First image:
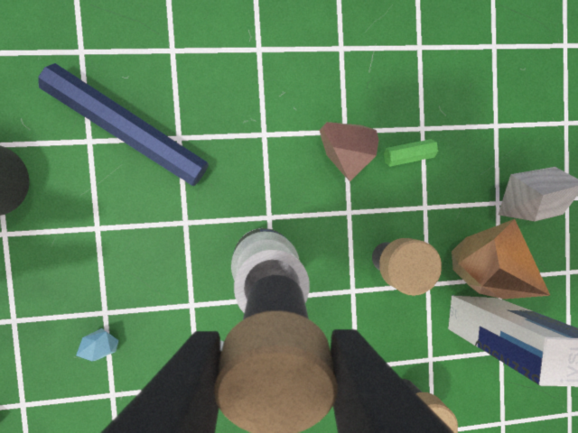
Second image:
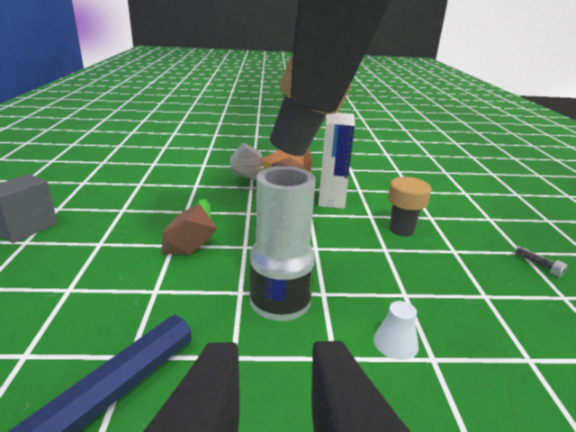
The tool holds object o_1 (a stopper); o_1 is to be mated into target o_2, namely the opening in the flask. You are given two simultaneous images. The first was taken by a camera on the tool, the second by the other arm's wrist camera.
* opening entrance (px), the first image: [272, 287]
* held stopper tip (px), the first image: [275, 298]
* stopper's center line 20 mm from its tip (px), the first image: [276, 345]
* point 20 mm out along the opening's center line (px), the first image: [277, 303]
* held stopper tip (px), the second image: [287, 145]
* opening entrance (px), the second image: [286, 177]
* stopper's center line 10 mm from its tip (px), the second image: [296, 125]
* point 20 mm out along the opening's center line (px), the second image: [288, 134]
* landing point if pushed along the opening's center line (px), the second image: [286, 177]
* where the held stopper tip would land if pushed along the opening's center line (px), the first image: [272, 287]
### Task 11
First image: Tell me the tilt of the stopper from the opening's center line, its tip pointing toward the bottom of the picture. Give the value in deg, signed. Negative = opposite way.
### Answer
-20
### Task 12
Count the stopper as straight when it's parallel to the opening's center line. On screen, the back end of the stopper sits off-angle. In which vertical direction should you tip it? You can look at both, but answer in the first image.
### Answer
Up
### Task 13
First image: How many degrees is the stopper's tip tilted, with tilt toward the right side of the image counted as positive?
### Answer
4°
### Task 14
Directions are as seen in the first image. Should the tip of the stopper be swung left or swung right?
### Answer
It should be swung left.
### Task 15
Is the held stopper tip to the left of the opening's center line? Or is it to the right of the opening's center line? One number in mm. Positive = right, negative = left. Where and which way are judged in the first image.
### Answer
0.0
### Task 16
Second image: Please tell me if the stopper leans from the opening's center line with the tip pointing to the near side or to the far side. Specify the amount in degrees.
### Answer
5° to the far side
